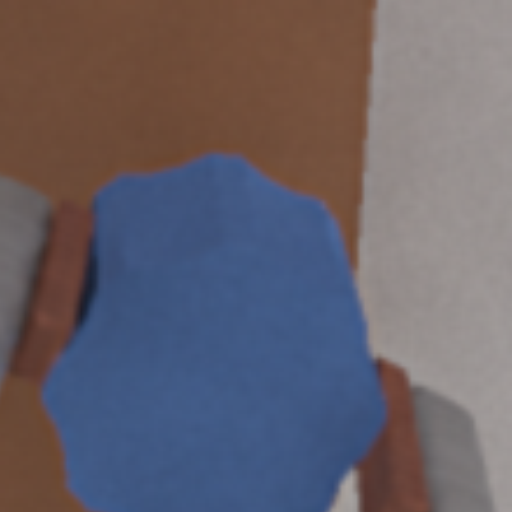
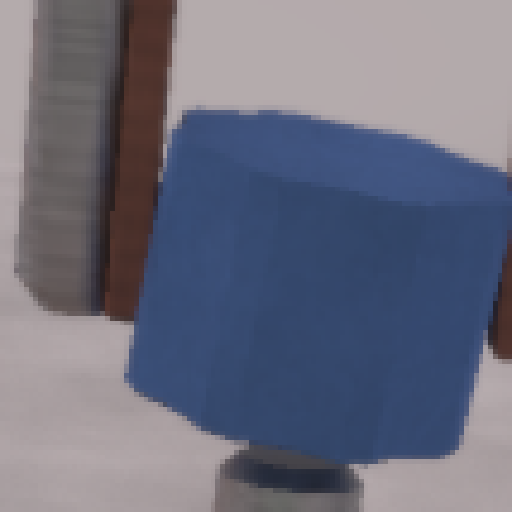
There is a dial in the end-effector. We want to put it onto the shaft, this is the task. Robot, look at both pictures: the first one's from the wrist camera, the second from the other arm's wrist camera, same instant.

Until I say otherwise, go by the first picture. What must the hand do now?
Swing the dial's tail end 8.3° to the near side, pivoting on its leading end. Shift the dial 1.9 mm left and 3.3 mm to the far side. Then slide it straight on.
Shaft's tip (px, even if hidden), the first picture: (176, 335)
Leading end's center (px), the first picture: (201, 297)
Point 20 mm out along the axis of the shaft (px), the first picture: (183, 436)
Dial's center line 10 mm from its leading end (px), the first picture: (210, 363)
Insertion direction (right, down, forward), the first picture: [-0.03, -0.20, 0.98]
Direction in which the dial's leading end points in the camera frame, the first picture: [-0.05, -0.34, 0.94]
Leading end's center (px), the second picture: (293, 403)
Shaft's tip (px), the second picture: (292, 457)
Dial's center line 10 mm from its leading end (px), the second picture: (327, 244)
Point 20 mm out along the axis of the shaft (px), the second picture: (331, 118)
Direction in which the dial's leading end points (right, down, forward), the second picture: [-0.18, 0.94, 0.30]
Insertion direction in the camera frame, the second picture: [-0.10, 0.98, 0.19]
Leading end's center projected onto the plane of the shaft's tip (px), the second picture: (288, 444)
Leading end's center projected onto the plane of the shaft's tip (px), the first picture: (200, 286)

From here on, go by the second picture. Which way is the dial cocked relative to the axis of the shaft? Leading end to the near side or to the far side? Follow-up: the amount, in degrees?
6.5° to the far side

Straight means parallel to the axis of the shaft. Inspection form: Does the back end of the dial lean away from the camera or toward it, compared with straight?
The back end leans 6.5° toward the camera.

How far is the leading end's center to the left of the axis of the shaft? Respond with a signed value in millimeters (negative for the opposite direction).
0.3
